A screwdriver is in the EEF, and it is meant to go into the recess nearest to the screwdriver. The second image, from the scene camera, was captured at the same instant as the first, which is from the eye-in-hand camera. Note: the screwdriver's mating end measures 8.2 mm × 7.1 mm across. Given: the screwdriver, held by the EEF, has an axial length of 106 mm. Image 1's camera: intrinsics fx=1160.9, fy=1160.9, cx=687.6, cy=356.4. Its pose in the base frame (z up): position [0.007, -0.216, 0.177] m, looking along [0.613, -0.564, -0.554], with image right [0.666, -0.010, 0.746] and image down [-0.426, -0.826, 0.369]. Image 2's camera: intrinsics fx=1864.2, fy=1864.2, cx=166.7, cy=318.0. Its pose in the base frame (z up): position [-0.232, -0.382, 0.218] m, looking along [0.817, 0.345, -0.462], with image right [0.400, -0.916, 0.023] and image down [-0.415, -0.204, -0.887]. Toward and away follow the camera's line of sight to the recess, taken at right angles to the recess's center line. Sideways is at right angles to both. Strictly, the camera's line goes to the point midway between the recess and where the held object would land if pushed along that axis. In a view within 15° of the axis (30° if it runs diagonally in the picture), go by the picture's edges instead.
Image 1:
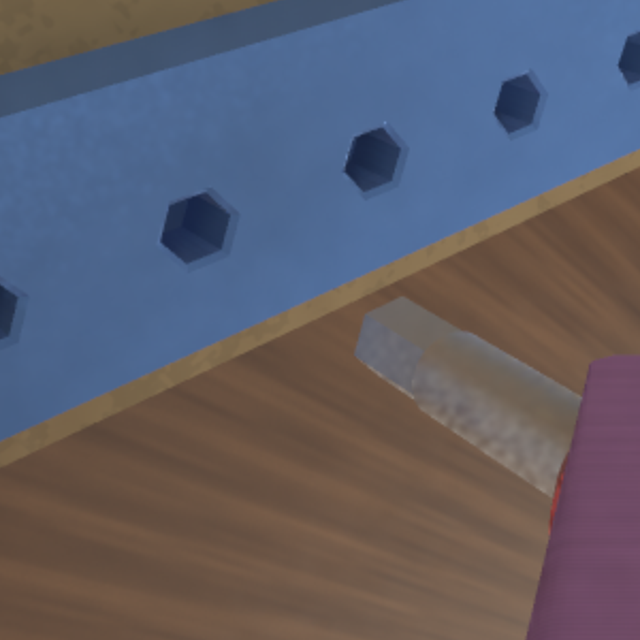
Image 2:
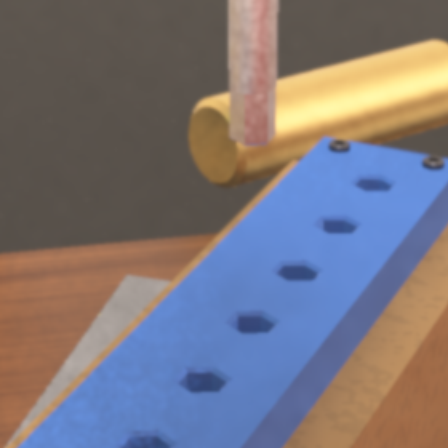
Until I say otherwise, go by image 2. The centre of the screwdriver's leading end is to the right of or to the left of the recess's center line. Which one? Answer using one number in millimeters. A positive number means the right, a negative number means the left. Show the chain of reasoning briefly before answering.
Tip at [252, 138], recess at [252, 321]
Gap along the axis ≈ 36.4 mm
Pushed straight in, it lands at [244, 320]
Its miss has a component of 8.5 px to the left
Scale that way ≈ 5.39 px/mm
Offset = 8.5 / 5.39 = 1.6 mm
Final answer: -1.6

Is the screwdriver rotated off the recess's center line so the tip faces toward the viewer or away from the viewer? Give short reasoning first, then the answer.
Tip at [252, 138]
20 mm back along its center line: [253, 31]
If it were straight, that would be at [258, 30]
The difference has a component of 1.2 px toward the viewer
At about 1.88 px/mm, that's 1.2 / 1.88 = 0.6 mm
Its rear end leans asin(0.6 / 20) = 2° that way, so its tip points away from the viewer
Final answer: Away

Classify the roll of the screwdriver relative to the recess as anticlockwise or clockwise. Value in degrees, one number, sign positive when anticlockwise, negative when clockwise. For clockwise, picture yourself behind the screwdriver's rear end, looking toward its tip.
1

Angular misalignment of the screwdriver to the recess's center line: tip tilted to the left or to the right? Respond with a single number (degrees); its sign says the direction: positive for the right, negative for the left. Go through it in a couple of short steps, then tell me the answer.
Tip at [252, 138]
20 mm back along its center line: [253, 31]
If it were straight, that would be at [258, 30]
The difference has a component of 5.1 px to the left
At about 5.83 px/mm, that's 5.1 / 5.83 = 0.9 mm
Its rear end leans asin(0.9 / 20) = 3° that way, so its tip points to the right
Final answer: 3
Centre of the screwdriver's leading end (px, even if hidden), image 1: [388, 335]
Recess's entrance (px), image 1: [199, 230]
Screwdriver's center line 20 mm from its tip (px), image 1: [520, 417]
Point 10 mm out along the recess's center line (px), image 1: [246, 258]
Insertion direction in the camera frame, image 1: [-0.75, -0.37, 0.55]
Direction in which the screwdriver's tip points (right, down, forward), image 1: [-0.72, -0.36, 0.60]
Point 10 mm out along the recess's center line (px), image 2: [255, 273]
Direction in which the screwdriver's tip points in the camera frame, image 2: [0.02, 0.87, 0.49]
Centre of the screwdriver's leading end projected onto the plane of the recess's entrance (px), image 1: [193, 218]

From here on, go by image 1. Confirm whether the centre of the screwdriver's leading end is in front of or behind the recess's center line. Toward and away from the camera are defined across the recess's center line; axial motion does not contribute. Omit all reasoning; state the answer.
In front
